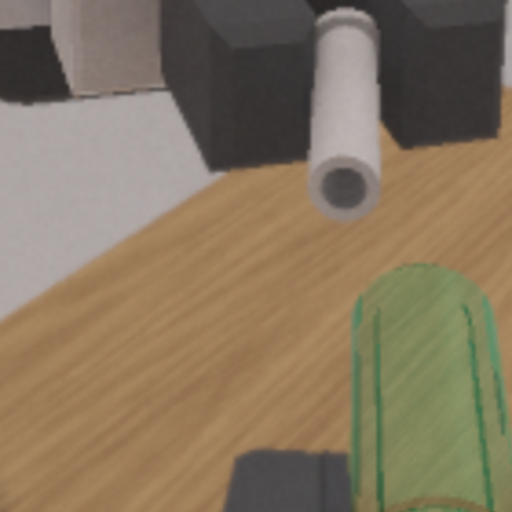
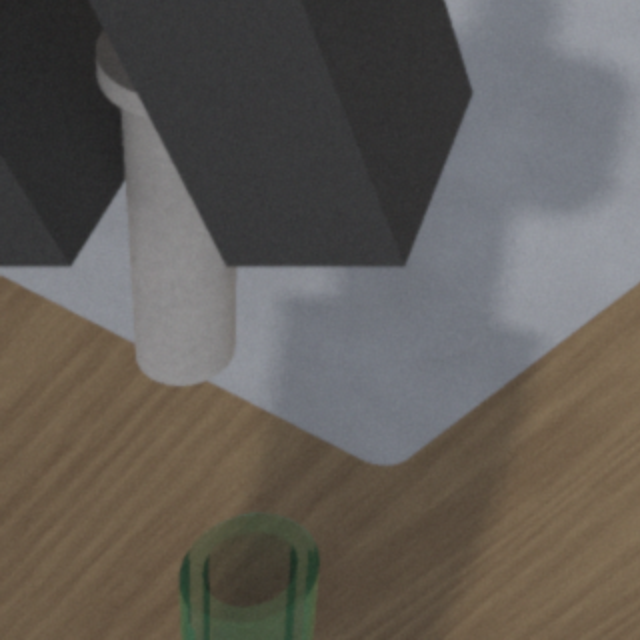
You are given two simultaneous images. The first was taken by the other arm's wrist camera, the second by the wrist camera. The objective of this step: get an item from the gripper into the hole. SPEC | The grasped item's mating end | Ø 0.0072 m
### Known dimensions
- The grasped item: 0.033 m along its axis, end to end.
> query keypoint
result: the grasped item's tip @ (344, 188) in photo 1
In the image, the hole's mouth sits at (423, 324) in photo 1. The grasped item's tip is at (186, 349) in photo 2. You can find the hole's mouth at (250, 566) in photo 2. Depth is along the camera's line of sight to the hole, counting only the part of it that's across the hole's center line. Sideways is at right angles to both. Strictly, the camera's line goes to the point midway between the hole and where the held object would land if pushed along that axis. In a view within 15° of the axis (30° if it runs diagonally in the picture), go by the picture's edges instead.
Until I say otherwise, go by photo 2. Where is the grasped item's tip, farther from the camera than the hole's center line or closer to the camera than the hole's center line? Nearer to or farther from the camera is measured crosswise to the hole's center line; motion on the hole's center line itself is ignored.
farther
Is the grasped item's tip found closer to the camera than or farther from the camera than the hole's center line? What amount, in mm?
farther, 5.3 mm
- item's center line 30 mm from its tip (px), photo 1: (345, 59)
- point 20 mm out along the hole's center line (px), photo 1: (414, 200)
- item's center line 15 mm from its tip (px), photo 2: (183, 229)
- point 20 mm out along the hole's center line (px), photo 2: (254, 446)
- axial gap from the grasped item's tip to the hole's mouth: 27.2 mm
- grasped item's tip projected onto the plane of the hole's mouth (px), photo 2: (190, 524)
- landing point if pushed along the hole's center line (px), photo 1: (342, 353)
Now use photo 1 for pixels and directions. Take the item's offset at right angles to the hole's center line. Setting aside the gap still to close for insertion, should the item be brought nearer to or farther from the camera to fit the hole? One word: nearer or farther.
nearer
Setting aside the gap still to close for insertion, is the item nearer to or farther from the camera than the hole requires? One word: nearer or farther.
farther
